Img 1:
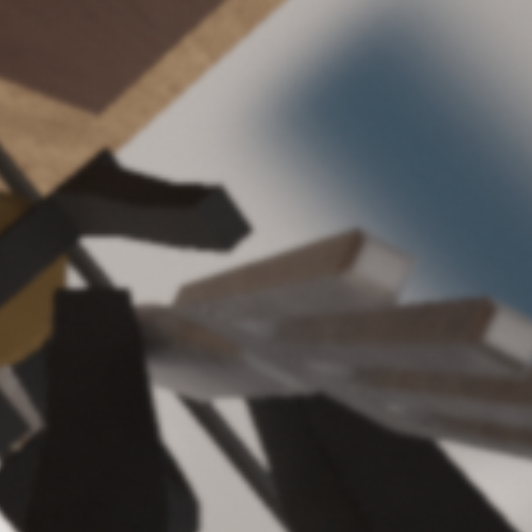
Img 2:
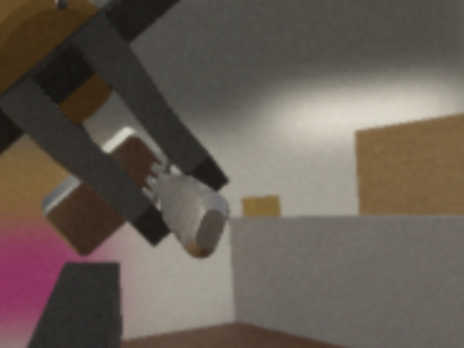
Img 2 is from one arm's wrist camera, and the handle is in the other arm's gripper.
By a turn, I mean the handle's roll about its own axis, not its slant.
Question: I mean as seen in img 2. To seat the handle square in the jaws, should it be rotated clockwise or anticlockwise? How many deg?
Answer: clockwise, 29 degrees
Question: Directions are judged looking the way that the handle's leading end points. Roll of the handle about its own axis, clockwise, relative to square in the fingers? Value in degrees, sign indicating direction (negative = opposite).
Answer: 29
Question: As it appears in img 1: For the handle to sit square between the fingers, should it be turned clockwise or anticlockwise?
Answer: anticlockwise
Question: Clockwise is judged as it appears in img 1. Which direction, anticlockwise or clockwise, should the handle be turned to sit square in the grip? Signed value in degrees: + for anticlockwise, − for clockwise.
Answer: 29
